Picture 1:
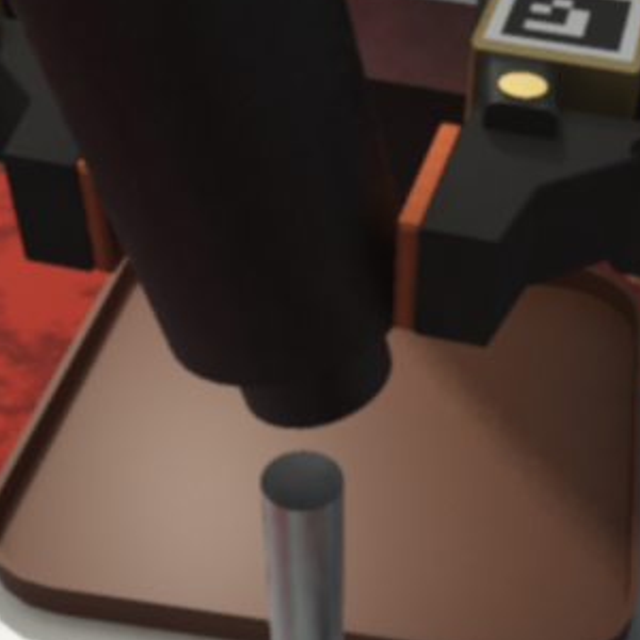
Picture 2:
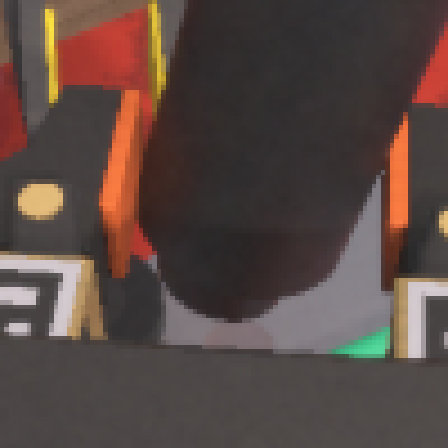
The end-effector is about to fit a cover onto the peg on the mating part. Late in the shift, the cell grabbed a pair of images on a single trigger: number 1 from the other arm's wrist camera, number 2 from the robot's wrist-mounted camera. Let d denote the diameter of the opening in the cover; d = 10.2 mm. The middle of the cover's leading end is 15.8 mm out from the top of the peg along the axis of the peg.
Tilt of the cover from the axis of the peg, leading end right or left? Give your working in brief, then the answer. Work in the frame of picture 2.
Leading end at (220, 271)
30 mm back along its center line: (286, 88)
If it were straight, that would be at (215, 86)
The difference has a component of 71.6 px right
At about 9.56 px/mm, that's 71.6 / 9.56 = 7.5 mm
Its tail end leans asin(7.5 / 30) = 14° that way, so its leading end points left
=> Left
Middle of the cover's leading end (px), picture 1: (318, 377)
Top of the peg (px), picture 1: (302, 480)
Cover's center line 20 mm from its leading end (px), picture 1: (261, 216)
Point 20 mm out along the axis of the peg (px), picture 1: (297, 344)
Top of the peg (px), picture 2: (238, 347)
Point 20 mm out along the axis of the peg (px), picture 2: (237, 247)
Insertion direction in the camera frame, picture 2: [-0.03, 0.69, 0.73]
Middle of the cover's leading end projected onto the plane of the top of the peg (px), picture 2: (223, 348)
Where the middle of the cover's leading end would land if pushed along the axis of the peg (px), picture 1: (320, 481)

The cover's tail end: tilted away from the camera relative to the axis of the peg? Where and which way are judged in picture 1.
Yes

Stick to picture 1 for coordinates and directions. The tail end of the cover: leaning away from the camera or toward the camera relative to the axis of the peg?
Away

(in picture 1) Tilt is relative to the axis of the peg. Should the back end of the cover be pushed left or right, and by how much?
Right, 14°

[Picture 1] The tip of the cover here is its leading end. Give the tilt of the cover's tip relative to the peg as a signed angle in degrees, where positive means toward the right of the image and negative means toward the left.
+14°
